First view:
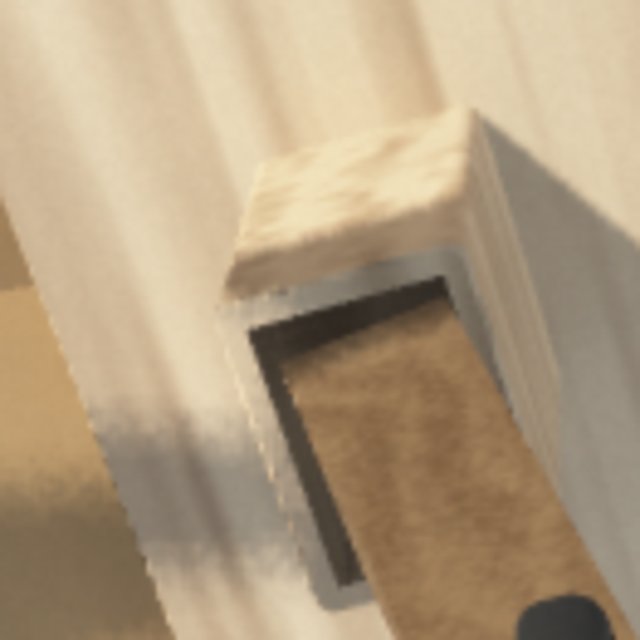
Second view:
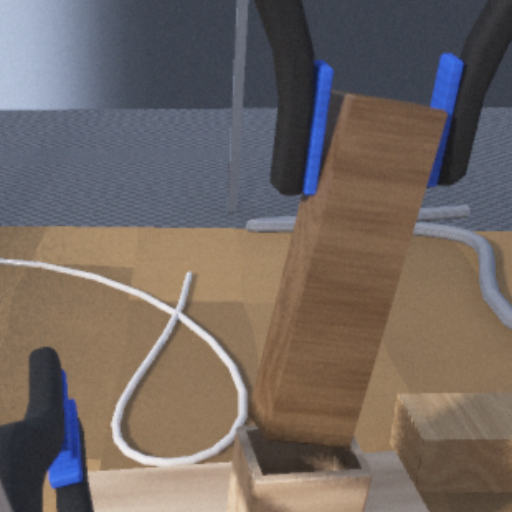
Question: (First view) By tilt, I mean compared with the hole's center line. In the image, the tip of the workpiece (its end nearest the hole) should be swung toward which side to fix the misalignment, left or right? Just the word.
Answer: right
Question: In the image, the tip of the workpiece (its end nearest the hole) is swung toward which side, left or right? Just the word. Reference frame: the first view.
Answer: left
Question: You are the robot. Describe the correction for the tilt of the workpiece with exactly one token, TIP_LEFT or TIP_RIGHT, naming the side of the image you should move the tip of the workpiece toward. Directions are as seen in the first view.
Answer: TIP_RIGHT
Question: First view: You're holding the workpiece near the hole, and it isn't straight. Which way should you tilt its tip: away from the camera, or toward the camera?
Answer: away
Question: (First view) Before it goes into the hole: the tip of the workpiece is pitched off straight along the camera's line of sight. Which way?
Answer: Toward the lens
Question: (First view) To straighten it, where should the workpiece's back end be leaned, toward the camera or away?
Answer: It should be leaned toward the camera.
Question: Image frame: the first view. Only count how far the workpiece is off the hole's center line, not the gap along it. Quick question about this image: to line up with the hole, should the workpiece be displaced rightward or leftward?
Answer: It should be displaced leftward.
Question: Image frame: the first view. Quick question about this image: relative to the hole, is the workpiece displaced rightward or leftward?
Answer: It's displaced rightward.
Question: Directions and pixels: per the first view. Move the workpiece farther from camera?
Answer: Yes
